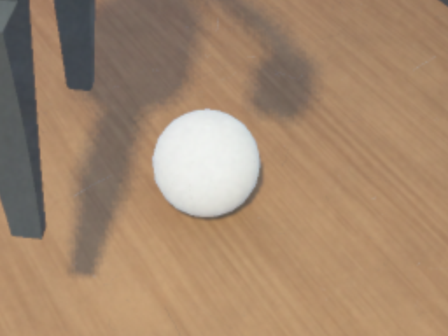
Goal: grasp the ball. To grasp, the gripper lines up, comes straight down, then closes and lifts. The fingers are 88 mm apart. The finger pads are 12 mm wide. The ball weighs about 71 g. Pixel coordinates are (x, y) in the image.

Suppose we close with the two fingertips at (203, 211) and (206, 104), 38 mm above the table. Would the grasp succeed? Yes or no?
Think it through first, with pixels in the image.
Way in: clear.
The fingers overlap it by 23 mm from their tips.
Width at the pads: 58 mm
Once gripped, the pads press on it about 10° from head-on.
Weight: about 71 g
Center of mass: (206, 163), 2 mm horizontally from the middle of where it's gripped
The pads can hold that.
Answer: Yes
